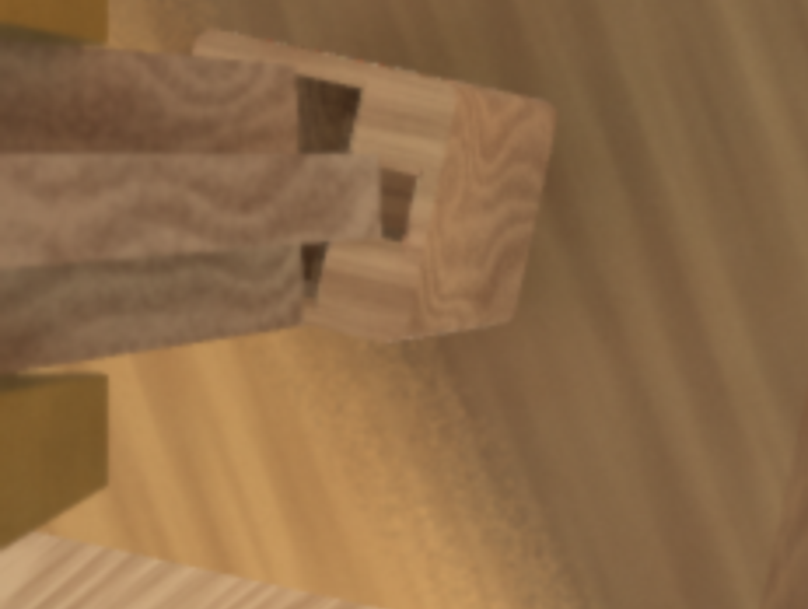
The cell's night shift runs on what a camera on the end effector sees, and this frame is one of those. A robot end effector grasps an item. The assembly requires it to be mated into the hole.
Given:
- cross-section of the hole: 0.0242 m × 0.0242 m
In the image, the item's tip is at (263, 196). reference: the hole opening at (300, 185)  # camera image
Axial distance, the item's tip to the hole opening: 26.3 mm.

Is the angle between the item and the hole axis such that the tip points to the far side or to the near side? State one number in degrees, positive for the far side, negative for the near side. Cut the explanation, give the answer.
-9
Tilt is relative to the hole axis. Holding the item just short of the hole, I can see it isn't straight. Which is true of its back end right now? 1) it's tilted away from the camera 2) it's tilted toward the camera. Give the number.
1
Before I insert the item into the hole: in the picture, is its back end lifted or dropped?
Dropped
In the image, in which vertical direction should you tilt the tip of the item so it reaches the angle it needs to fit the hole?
Down
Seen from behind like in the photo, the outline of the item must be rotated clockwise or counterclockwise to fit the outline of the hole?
clockwise
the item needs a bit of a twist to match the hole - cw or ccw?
cw
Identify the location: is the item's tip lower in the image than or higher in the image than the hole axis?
Lower
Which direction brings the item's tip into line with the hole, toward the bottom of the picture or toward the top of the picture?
Up
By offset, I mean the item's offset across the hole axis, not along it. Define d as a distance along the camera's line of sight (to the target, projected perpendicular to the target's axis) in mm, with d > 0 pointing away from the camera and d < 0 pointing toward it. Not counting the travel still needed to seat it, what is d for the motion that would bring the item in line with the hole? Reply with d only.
13
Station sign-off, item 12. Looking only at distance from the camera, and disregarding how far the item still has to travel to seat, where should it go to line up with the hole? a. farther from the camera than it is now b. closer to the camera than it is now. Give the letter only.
a
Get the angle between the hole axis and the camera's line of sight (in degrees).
31
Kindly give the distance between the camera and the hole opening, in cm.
17.8 cm
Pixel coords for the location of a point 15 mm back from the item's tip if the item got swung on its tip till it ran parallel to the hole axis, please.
(147, 192)
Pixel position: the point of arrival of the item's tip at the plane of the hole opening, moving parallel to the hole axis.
(412, 200)
